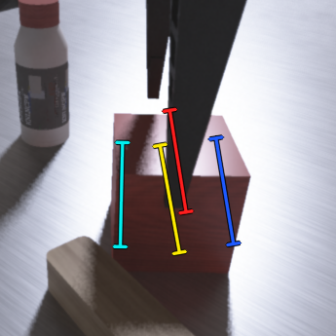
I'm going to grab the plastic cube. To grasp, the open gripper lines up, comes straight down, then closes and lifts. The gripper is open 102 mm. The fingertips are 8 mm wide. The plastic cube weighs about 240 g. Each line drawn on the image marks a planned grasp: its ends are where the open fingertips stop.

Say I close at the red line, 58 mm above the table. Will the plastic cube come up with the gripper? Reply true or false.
true
